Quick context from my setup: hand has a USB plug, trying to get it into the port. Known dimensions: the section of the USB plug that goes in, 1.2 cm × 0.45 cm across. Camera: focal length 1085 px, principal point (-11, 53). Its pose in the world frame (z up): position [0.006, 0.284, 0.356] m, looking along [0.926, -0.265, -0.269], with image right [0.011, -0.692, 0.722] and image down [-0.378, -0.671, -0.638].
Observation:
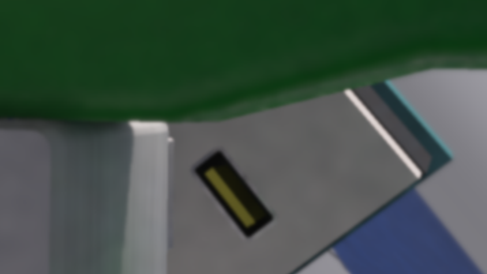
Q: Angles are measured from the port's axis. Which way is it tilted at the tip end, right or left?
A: left
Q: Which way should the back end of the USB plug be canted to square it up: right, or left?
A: It should be canted left.
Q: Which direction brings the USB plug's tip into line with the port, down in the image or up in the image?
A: Down
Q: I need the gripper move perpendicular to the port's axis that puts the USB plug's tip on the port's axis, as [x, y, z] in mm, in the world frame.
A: [-1.7, -2.6, -0.8]
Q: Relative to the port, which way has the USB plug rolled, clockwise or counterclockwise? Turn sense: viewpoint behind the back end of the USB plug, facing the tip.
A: Clockwise
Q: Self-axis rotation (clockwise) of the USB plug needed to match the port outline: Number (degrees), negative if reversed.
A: -40
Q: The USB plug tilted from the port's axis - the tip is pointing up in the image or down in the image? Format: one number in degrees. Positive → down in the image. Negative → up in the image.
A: -1
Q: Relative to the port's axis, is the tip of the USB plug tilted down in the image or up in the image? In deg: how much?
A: 1° up
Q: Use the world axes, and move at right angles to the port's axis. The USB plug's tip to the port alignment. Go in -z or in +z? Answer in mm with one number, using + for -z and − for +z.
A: 0.8
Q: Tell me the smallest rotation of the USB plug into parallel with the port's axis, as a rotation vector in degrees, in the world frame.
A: [-1, -1, -2]
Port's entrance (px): (233, 193)
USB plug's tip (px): (153, 192)
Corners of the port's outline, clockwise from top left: (192, 169), (219, 148), (275, 218), (247, 239)
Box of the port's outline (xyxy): [192, 148, 275, 239]
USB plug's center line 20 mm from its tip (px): (107, 209)
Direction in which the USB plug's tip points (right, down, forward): [0.36, 0.04, 0.93]
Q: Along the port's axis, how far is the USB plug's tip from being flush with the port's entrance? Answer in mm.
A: Can't tell exactly from nearly end-on: probably 32 to 49 mm. A side view would help.
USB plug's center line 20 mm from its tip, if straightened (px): (100, 206)
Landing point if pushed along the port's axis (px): (223, 173)
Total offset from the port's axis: 3.2 mm
